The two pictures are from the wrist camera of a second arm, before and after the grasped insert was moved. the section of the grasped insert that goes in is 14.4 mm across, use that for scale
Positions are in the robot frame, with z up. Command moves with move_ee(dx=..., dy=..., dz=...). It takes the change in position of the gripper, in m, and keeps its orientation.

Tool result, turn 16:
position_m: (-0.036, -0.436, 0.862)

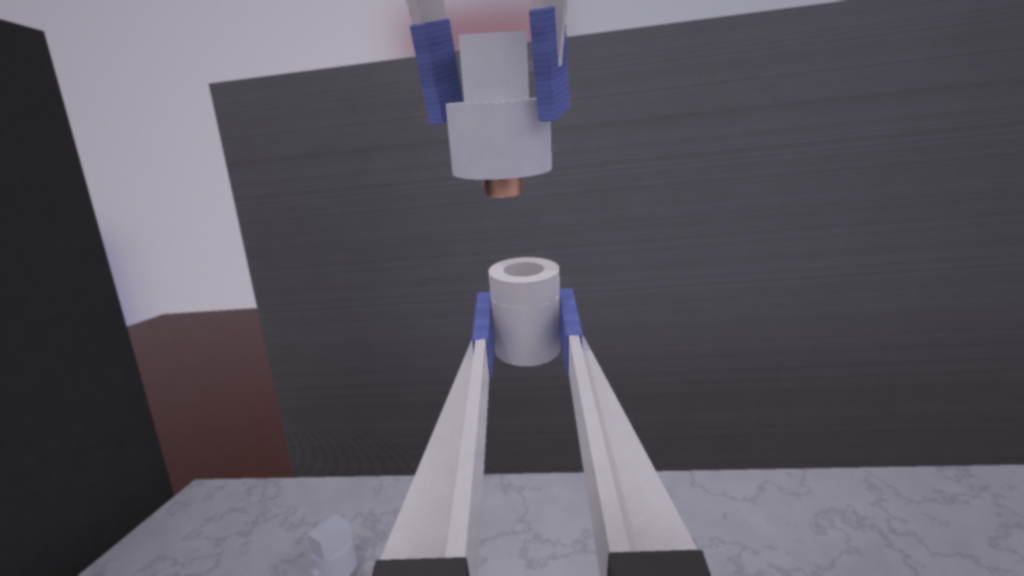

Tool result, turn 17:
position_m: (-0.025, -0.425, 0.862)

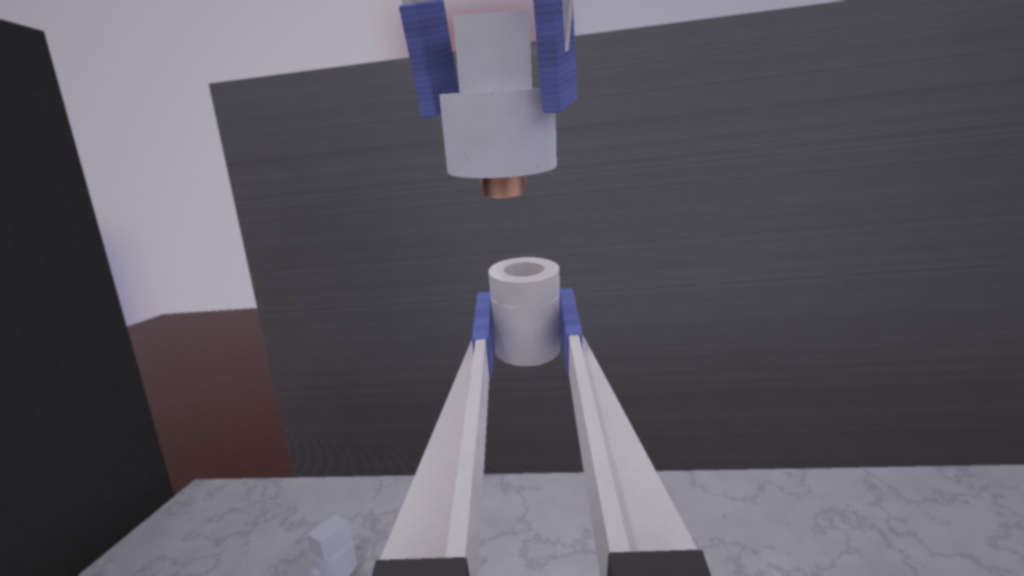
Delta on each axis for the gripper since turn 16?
(0.011, 0.011, 0.000)
